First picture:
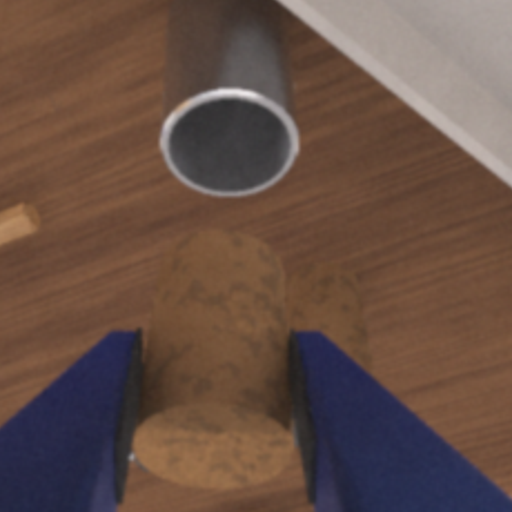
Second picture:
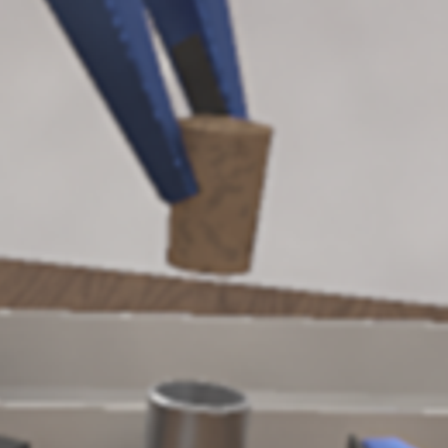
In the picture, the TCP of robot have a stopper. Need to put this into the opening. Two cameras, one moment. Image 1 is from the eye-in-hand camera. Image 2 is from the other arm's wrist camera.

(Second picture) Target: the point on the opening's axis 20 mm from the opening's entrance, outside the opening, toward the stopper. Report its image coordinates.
(209, 305)
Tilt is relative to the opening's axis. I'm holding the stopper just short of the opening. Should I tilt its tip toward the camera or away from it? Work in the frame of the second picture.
Toward the camera.
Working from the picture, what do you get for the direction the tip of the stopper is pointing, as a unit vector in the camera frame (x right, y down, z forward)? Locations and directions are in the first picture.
[0.02, -0.78, 0.63]
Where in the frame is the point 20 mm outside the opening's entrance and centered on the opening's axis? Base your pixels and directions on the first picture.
(230, 233)
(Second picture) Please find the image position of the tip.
(208, 265)
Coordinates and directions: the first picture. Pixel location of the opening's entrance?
(229, 147)
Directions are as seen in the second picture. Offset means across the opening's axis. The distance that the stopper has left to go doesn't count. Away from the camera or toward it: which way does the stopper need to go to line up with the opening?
away
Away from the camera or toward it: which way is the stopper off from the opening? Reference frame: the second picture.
toward
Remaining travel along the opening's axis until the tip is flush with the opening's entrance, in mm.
28.7 mm
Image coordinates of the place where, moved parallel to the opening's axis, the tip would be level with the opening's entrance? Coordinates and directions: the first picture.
(220, 144)
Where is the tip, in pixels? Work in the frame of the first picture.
(221, 273)
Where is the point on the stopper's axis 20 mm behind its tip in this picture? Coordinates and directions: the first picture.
(215, 384)
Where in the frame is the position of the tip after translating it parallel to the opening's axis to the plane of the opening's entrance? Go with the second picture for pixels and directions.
(194, 394)
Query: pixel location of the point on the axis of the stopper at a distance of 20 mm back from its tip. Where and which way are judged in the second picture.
(218, 172)
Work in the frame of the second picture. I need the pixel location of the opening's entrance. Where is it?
(200, 394)
